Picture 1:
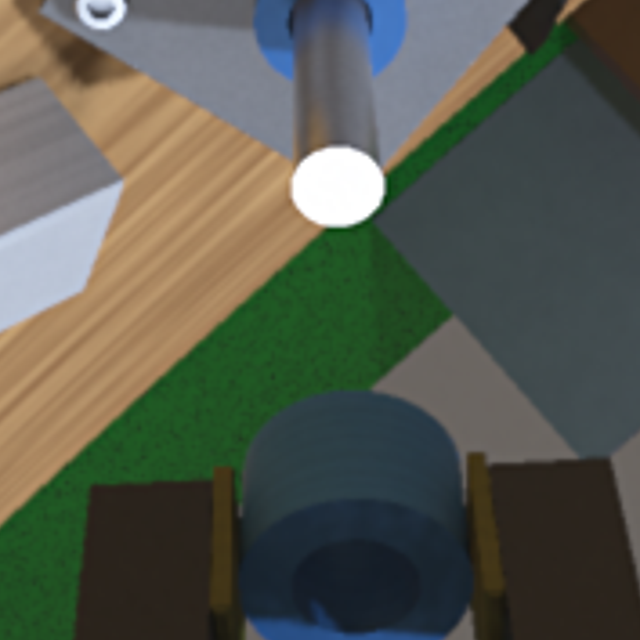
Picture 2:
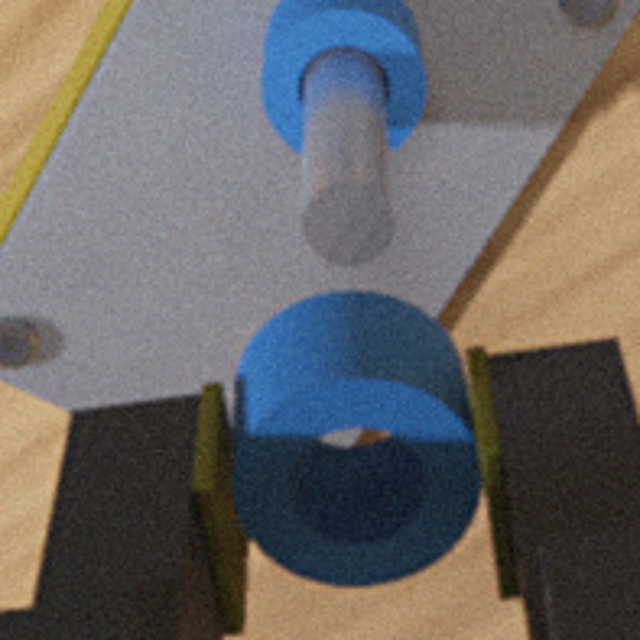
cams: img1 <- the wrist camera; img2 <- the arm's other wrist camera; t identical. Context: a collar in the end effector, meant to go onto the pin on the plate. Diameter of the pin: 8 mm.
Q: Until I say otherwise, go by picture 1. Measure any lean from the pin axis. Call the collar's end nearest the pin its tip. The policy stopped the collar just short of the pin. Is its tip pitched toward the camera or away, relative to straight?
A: Its tip is pitched away from the camera.

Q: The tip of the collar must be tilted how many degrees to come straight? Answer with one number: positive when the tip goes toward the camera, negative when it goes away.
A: +2°

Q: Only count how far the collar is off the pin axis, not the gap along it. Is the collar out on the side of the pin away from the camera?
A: Yes
